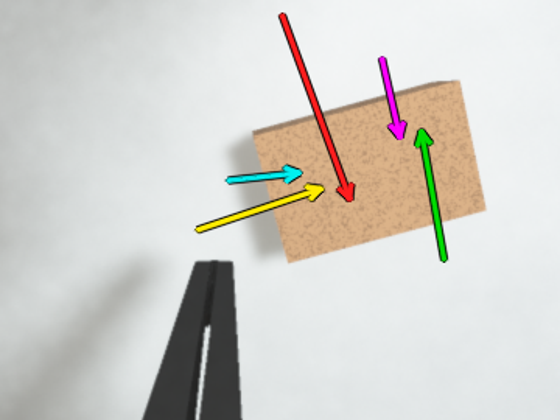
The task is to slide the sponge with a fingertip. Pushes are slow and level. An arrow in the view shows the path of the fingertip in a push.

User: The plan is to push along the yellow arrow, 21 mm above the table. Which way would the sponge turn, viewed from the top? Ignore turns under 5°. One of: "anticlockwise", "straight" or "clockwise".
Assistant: straight
